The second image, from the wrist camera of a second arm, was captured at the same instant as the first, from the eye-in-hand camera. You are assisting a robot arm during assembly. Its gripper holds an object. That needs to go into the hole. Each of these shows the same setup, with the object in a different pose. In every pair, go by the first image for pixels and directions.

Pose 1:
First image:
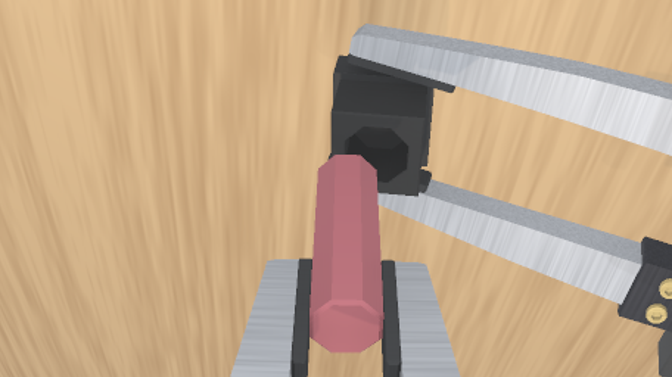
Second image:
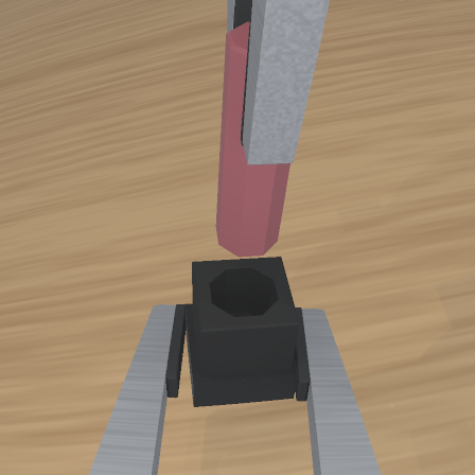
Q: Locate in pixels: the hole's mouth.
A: x=375, y=155
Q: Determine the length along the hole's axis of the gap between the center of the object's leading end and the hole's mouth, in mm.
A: 10 mm

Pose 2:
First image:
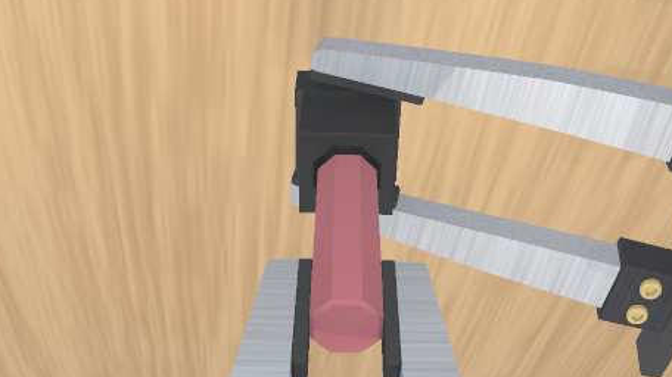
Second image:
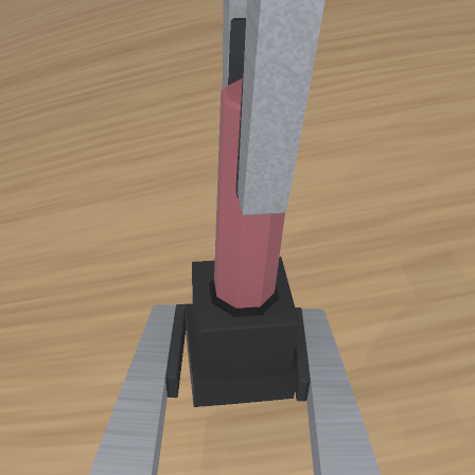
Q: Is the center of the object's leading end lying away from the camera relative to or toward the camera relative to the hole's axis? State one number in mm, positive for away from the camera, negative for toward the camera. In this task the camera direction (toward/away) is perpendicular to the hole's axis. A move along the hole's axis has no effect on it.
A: 0
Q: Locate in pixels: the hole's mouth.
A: x=347, y=175
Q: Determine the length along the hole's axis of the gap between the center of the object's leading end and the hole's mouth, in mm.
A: 1 mm

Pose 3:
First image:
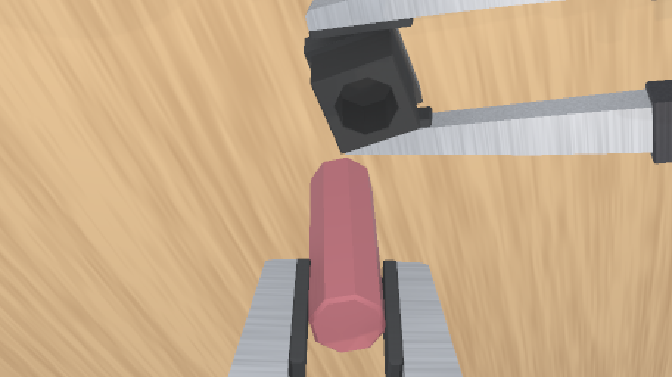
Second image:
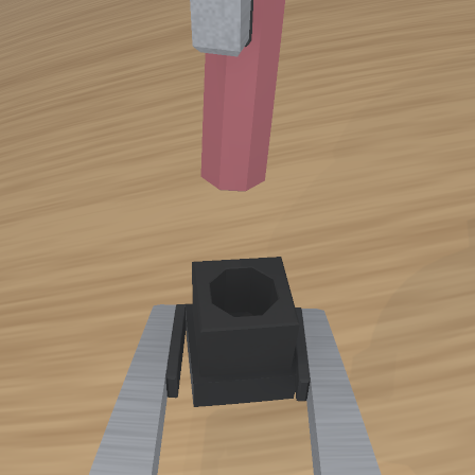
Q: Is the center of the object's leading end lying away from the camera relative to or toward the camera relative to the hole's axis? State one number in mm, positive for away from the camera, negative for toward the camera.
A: +4
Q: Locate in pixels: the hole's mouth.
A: x=366, y=107
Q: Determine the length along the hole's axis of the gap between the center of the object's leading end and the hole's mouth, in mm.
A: 23 mm

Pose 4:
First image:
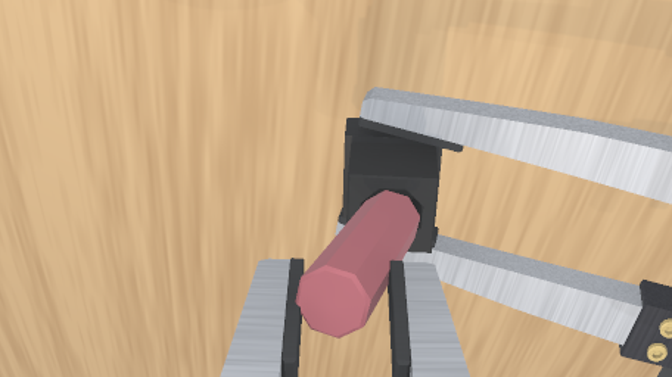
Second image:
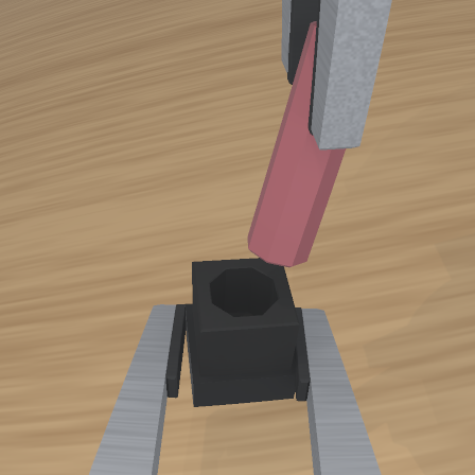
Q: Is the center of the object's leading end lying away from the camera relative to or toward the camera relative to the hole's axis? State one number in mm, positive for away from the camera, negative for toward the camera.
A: -6
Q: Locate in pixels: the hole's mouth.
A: x=391, y=215
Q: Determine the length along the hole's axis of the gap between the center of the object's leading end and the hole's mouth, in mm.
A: 10 mm
